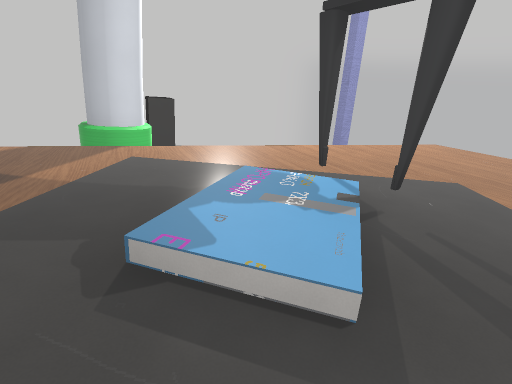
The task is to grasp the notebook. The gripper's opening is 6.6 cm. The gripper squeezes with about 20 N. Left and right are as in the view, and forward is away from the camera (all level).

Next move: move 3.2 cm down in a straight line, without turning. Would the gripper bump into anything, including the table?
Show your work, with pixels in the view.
Path of the gripper's tip: [354, 176] to [347, 214]
Height above the table: 1.6 cm to -1.6 cm
After 1.6 cm, a finger hits the table at [322, 183].
Answer: Yes
